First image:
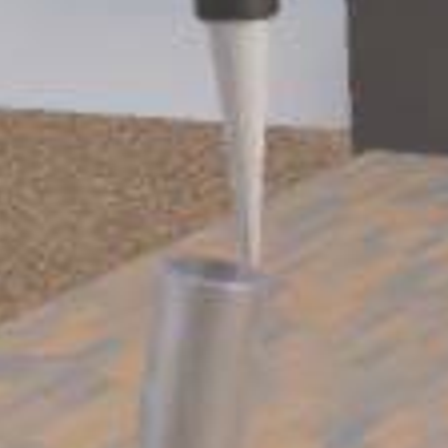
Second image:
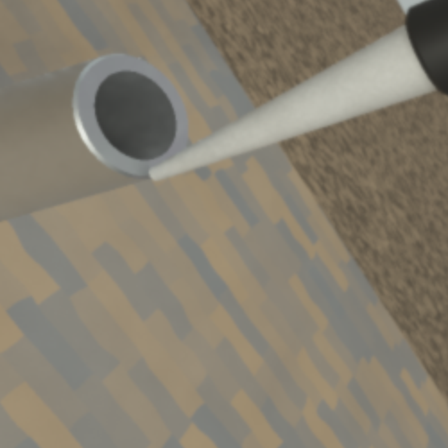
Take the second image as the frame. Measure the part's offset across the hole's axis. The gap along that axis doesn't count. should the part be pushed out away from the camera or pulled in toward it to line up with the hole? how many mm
pushed out away from the camera, 2 mm
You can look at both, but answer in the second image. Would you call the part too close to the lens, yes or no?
Yes
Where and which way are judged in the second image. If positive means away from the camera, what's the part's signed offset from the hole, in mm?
-2 mm
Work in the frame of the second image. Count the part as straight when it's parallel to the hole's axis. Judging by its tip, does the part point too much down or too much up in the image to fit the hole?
down
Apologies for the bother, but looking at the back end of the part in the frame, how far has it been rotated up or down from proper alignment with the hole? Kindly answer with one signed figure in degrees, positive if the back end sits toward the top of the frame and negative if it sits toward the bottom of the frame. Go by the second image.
+7.5°
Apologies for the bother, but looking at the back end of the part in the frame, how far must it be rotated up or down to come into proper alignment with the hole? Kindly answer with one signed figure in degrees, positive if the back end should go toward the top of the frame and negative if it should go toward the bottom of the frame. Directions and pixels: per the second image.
-7.5°
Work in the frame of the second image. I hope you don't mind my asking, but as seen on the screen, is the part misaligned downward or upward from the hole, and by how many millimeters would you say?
Downward, 10 mm
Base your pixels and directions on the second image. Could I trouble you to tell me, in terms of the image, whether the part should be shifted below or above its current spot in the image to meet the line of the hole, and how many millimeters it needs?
Above, 10 mm
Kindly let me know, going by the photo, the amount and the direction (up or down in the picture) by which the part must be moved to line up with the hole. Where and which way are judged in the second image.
Up, 10 mm
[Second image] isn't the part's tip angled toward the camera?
yes
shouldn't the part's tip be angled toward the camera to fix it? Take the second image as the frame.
no
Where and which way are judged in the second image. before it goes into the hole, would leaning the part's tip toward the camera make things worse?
yes
